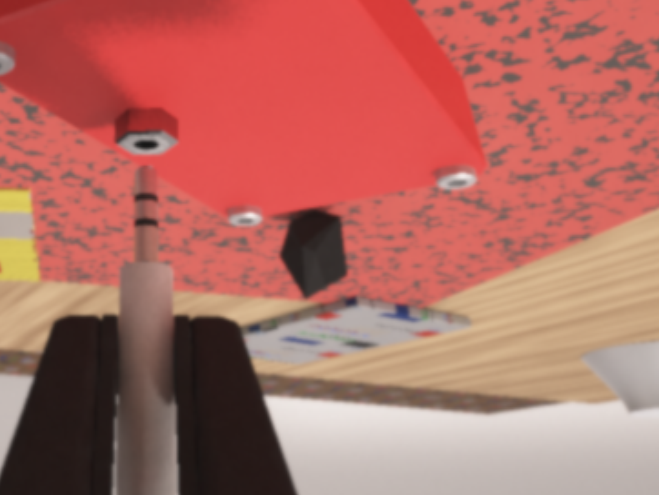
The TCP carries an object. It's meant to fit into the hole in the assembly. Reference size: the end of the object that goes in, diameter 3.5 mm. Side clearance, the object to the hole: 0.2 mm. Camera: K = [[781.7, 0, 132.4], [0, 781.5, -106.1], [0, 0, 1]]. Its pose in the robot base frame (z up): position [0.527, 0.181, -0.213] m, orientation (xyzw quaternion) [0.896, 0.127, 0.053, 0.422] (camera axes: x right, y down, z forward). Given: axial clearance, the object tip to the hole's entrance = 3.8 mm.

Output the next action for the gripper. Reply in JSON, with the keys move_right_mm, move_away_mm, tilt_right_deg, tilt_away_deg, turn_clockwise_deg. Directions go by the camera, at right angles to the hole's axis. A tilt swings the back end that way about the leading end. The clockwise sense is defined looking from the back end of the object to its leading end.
{"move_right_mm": 0.1, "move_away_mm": 0.2, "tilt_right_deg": 0, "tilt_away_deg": 0, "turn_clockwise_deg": 0}
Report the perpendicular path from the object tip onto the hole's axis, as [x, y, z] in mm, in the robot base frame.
[0.1, -0.2, 0.0]
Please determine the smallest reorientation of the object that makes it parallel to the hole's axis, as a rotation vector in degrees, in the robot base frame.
[0, 0, 0]
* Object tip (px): (145, 168)
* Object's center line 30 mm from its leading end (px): (146, 406)
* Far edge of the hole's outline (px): (146, 149)
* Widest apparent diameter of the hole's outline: 26 px
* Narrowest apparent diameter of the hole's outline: 10 px
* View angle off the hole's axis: 68 deg
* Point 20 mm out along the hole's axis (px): (146, 287)
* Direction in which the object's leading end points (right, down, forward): [0.01, -0.77, 0.64]
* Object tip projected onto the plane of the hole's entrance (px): (146, 144)
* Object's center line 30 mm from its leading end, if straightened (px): (145, 406)
